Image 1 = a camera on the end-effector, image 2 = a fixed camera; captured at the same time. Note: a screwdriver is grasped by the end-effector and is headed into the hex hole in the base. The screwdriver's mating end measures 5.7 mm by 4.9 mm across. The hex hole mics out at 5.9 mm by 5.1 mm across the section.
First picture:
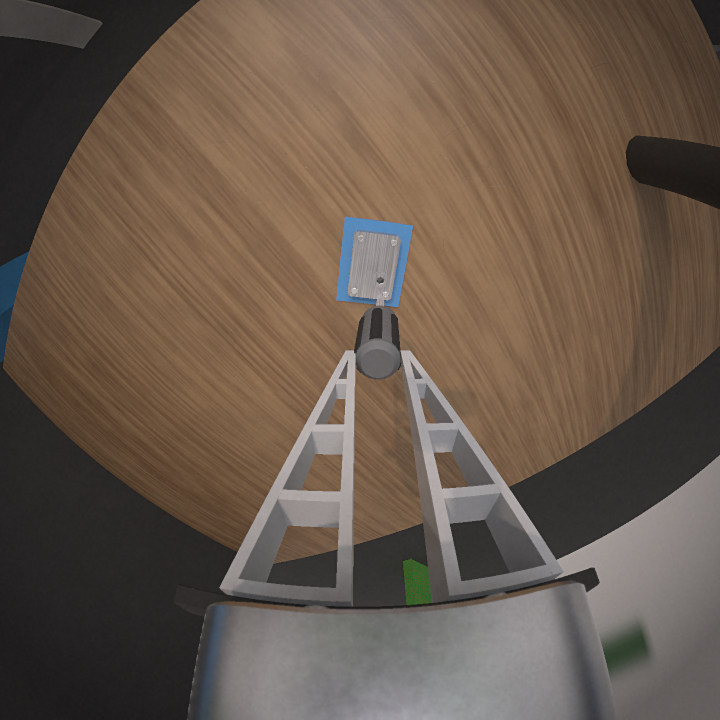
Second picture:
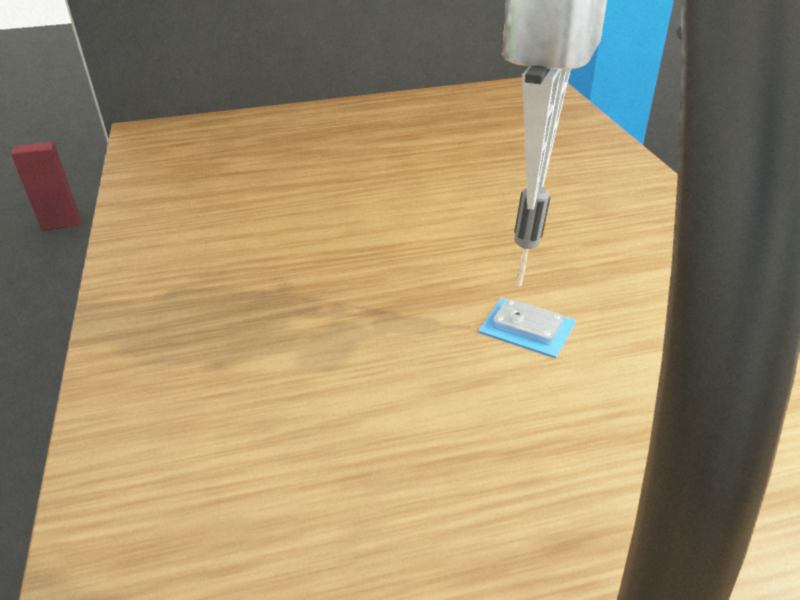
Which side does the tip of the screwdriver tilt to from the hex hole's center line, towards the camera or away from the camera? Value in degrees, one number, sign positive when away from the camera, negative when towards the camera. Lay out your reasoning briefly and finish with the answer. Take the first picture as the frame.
Tip at [380, 297]
50 mm back along its center line: [379, 325]
If it were straight, that would be at [385, 330]
The difference has a component of 5.0 px towards the camera
At about 1.49 px/mm, that's 5.0 / 1.49 = 3.4 mm
Its back end leans asin(3.4 / 50) = 4° that way, so its tip points away from the camera
Answer: 4

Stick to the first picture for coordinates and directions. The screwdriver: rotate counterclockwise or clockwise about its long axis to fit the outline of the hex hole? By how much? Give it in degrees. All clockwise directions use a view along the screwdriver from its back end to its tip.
Can't tell exactly from this view: somewhere between 25° clockwise and 11° counterclockwise. A closer look or another angle would help.

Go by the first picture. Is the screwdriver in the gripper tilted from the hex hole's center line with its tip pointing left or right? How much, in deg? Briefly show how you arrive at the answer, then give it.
Tip at [380, 297]
50 mm back along its center line: [379, 325]
If it were straight, that would be at [385, 330]
The difference has a component of 5.2 px left
At about 1.69 px/mm, that's 5.2 / 1.69 = 3.1 mm
Its back end leans asin(3.1 / 50) = 4° that way, so its tip points right
Answer: right, 4°

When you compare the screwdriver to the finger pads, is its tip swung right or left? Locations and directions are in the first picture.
right

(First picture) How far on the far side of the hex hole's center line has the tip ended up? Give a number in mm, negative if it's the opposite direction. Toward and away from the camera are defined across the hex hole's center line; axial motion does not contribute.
1.9
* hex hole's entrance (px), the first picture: [380, 280]
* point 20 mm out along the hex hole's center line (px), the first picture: [381, 289]
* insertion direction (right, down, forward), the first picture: [0.00, -0.55, 0.83]
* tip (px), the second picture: [518, 284]
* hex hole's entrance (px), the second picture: [517, 313]
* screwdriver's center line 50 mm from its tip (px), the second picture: [527, 236]
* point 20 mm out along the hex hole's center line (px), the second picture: [519, 295]
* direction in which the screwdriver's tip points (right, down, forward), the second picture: [-0.06, 0.81, 0.58]
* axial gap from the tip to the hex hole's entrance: 30.5 mm
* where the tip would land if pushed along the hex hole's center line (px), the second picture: [515, 311]
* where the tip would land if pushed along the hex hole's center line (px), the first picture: [378, 283]
